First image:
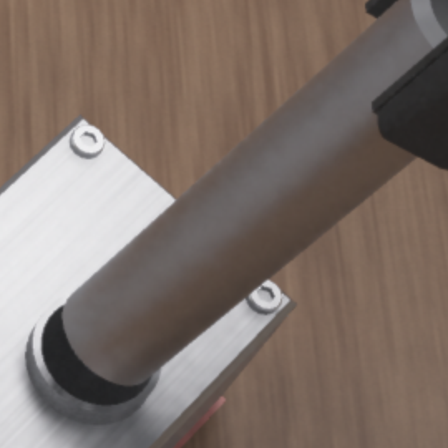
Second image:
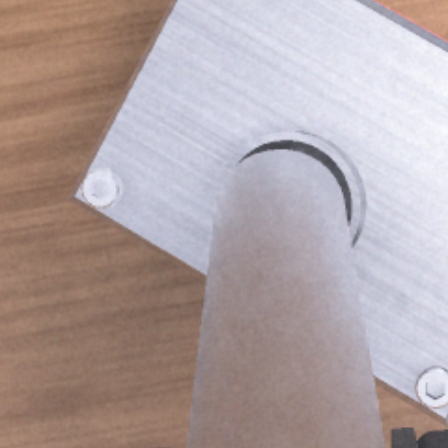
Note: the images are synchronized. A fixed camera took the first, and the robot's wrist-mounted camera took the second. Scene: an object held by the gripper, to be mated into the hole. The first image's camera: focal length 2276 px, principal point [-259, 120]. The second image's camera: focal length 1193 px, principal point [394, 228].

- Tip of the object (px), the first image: [103, 341]
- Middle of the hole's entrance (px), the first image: [97, 350]
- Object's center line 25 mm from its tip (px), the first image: [185, 271]
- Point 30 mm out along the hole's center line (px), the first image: [145, 280]
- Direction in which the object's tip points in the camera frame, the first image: [-0.47, 0.56, 0.68]
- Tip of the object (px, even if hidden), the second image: [280, 206]
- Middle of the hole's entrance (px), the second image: [286, 206]
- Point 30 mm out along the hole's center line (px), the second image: [237, 218]
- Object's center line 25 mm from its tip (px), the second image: [281, 268]
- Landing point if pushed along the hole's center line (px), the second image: [286, 205]
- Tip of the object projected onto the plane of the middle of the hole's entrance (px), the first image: [96, 350]

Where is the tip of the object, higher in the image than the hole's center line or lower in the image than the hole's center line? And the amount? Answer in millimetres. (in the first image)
0 mm

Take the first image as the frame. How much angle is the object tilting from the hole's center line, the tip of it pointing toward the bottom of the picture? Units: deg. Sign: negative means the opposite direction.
+9

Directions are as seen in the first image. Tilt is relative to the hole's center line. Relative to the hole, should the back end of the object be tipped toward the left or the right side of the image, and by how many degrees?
Toward the left side, 20 degrees

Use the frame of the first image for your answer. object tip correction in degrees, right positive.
20
